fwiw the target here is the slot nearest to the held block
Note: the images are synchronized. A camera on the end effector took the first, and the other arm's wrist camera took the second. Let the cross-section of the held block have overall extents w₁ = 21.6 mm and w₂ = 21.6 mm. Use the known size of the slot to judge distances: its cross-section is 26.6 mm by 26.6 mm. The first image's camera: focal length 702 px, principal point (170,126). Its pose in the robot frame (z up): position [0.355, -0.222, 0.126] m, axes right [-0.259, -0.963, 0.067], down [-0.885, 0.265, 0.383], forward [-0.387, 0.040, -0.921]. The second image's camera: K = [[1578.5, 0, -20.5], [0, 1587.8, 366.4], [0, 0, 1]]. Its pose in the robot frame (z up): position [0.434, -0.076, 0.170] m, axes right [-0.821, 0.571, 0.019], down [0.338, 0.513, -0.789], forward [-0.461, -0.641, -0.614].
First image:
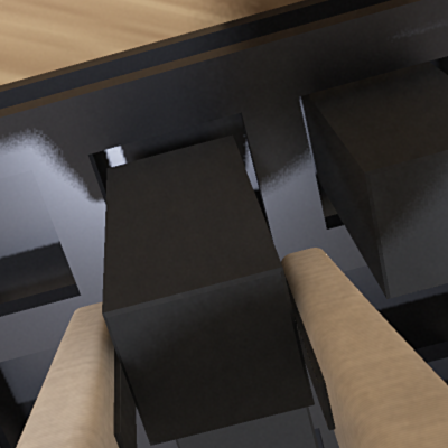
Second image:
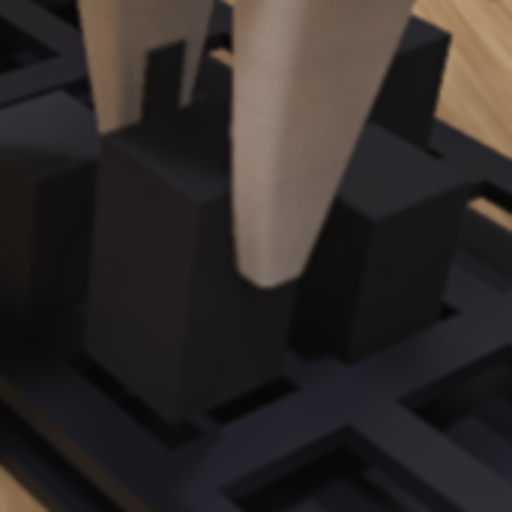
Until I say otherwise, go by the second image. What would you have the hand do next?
It's lined up and straight, so slide it straight in.
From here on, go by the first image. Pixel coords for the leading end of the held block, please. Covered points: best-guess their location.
(185,205)
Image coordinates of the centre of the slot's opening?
(184,201)
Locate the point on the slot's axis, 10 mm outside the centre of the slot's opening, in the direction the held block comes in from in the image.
(189,230)
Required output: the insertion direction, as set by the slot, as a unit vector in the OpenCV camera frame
[-0.07, -0.38, 0.92]
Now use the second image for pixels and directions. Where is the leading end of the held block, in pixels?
(181,365)
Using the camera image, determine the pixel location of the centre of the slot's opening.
(180,373)
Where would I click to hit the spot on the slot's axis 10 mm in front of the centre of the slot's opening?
(187,321)
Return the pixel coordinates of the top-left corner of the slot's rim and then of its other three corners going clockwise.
(61,358), (189,304), (302,389), (170,451)
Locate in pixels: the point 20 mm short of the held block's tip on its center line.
(194,258)
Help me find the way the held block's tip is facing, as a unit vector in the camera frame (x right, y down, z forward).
[-0.02, 0.79, 0.61]
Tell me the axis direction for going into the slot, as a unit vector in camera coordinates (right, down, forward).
[-0.02, 0.79, 0.61]
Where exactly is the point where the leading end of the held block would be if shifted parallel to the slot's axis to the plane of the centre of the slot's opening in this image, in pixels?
(180,373)
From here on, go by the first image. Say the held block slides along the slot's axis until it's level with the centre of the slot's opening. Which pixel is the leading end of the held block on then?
(184,200)
